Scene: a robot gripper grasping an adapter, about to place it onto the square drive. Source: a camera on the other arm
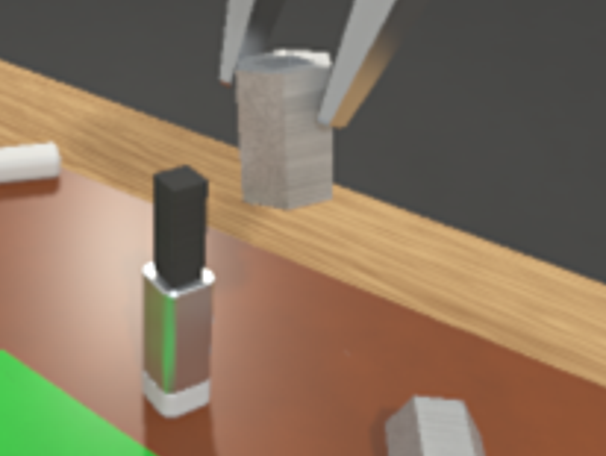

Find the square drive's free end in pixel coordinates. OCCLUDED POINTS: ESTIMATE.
[180, 177]
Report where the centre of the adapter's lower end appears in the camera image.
[286, 192]
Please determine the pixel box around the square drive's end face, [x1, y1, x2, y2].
[152, 164, 210, 191]
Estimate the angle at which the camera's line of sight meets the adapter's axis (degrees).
69°
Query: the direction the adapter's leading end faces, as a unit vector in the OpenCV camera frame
[0.10, 0.93, 0.34]
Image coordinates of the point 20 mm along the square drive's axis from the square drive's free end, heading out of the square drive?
[182, 116]
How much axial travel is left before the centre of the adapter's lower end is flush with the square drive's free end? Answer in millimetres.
3.4 mm
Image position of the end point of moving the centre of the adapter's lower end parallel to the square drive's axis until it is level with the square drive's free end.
[285, 202]
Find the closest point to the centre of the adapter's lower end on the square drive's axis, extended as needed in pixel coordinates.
[181, 167]
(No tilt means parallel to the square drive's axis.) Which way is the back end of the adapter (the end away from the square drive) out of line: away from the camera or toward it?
Away from the camera
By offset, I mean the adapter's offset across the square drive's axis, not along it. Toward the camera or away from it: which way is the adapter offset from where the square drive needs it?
Toward
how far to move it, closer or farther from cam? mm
farther, 11.8 mm
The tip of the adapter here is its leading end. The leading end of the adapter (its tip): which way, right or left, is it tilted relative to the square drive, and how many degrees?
Right, 6°
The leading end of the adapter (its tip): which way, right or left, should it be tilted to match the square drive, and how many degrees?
Left, 6°
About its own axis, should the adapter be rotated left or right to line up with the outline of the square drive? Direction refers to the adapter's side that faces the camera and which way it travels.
Right
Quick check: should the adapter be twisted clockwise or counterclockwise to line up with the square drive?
counterclockwise
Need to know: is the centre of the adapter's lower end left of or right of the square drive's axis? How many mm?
Right, 31.1 mm
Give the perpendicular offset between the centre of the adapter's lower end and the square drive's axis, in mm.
33.2 mm
